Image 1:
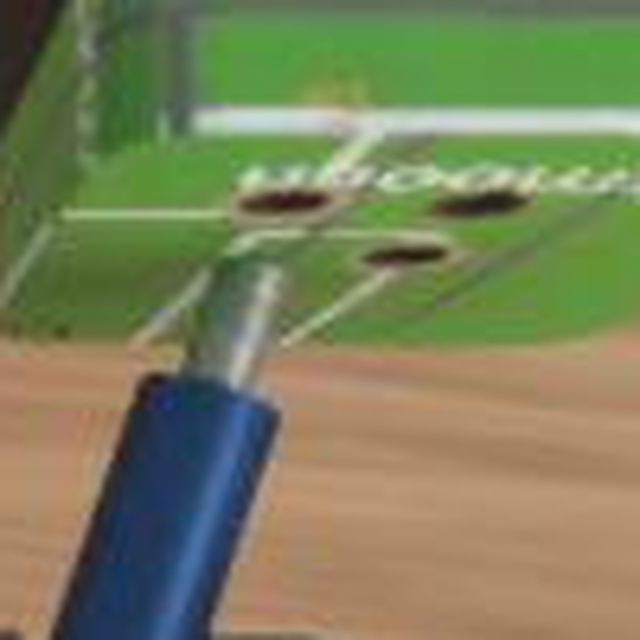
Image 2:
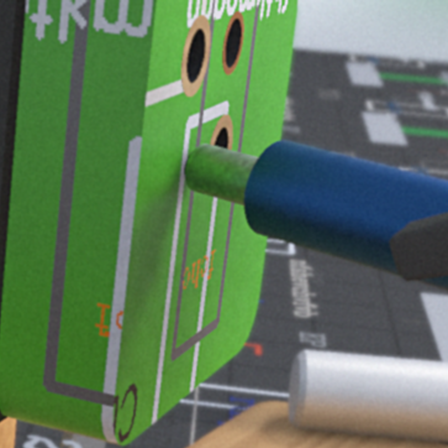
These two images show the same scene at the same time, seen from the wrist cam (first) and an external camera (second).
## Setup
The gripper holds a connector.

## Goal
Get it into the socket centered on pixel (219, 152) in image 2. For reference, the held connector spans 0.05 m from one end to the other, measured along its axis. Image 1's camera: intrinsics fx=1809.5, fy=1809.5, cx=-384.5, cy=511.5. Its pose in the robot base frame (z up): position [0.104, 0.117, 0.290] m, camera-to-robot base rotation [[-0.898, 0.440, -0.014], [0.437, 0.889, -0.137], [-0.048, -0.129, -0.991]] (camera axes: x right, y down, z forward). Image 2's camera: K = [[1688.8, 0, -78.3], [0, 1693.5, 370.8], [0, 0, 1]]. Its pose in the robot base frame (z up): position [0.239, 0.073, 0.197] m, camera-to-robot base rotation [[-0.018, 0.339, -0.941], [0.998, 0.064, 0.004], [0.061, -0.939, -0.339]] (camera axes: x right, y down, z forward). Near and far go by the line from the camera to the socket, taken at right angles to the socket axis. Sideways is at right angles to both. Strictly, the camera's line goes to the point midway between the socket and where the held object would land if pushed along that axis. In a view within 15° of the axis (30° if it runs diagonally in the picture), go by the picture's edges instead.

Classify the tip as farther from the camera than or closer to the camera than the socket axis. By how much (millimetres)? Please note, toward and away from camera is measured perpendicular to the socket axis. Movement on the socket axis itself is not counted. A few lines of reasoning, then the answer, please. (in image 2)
Image 2: tip at (194, 166), socket at (219, 152)
Image 1: tip at (256, 263), socket at (405, 255)
Let g be the gap along the axis, d the offset away from image 2's camera, and s the offset downward in image 2
s ≈ 2.1 mm
In image 2 it looks -2.4 mm out along the axis: 0.96 g + 0.29 d = -2.4
In image 1 it looks -10.2 mm across the axis (right is positive): 0.83 d - 0.55 s = -10.2
Solving: g = 0.8 mm, d = -10.9 mm
=> Closer, 10.9 mm
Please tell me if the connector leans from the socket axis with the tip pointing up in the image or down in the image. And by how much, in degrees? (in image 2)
Up, 4°
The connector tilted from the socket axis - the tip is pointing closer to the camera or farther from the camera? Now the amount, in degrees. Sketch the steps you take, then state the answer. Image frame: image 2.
If it were straight, the connector would be seen about 72° from end-on
It's seen about 54° from end-on
Its back end leans 72 - 54 = 18° closer to the camera, so its tip points farther from the camera
=> Farther, 18°
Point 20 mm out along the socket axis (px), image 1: (414, 522)
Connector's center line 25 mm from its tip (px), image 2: (384, 218)
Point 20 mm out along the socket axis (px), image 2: (387, 179)
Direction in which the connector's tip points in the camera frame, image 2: [-0.67, -0.30, 0.68]
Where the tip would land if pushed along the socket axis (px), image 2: (188, 165)
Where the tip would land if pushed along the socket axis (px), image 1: (255, 253)
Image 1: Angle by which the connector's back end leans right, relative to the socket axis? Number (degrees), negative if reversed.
-18
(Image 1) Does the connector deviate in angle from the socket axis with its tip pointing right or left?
Right
